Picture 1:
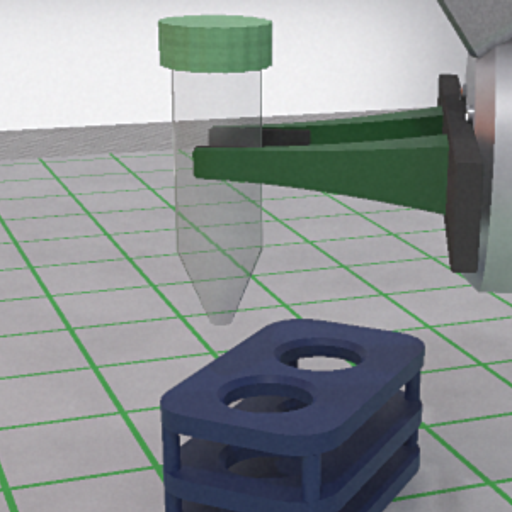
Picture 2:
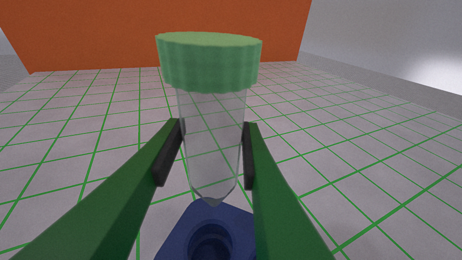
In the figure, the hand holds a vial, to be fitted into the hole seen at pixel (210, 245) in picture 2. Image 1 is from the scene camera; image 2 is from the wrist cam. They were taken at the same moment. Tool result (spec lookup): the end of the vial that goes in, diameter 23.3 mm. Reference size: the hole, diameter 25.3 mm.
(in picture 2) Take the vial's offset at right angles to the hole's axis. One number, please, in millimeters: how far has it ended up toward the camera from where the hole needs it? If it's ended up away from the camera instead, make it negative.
-13.0 mm
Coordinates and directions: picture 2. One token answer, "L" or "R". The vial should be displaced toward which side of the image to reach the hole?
L
